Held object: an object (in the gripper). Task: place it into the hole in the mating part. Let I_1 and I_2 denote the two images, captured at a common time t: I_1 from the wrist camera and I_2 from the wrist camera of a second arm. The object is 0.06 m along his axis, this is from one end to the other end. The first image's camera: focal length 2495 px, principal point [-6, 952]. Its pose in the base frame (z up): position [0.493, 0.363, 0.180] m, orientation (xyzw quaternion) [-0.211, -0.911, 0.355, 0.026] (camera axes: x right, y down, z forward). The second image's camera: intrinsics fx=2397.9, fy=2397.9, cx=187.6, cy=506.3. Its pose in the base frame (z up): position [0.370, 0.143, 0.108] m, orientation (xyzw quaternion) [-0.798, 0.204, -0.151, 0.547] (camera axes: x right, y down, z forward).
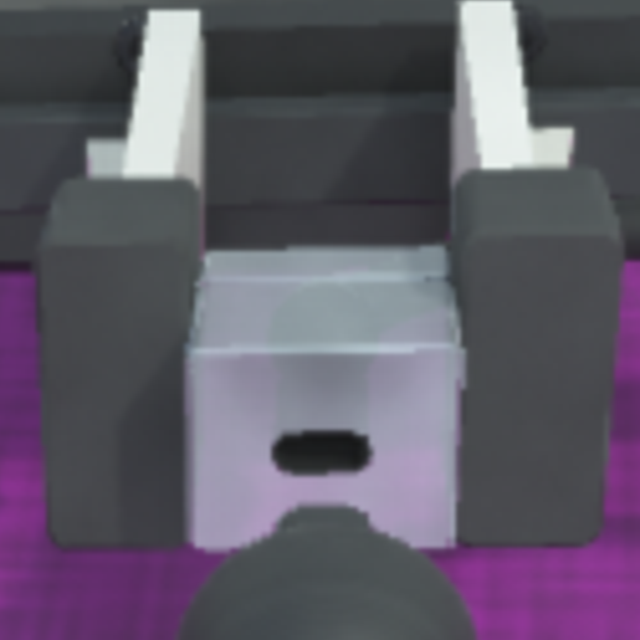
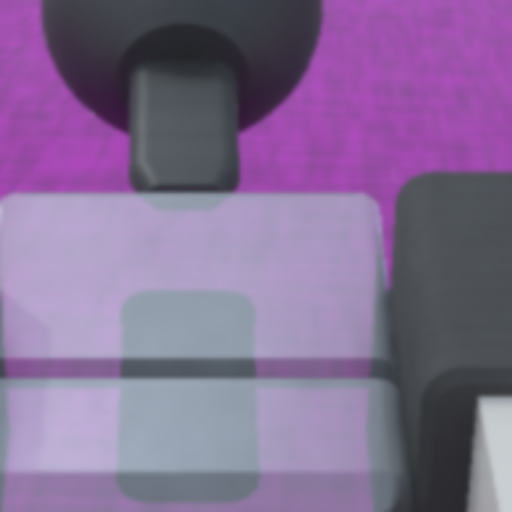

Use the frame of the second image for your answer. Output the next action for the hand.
It's lined up and straight, so guide it straight in.
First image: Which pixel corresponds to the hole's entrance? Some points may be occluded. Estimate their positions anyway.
[321, 453]
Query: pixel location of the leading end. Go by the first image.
[323, 516]
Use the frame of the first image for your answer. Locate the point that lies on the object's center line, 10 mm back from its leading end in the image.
[324, 579]
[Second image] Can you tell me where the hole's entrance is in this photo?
[188, 316]
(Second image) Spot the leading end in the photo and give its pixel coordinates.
[185, 197]
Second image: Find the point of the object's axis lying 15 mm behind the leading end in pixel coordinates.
[182, 65]
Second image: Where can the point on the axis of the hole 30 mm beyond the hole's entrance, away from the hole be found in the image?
[188, 38]
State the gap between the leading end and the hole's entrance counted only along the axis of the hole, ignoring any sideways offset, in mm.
11.4
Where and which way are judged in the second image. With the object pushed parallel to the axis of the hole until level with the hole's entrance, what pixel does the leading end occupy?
[184, 315]
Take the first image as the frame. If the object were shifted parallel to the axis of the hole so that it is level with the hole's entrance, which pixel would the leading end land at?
[324, 451]
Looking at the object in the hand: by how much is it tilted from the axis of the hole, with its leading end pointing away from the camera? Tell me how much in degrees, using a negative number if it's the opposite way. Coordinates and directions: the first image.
0
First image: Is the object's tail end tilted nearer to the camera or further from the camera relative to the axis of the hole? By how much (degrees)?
0 degrees
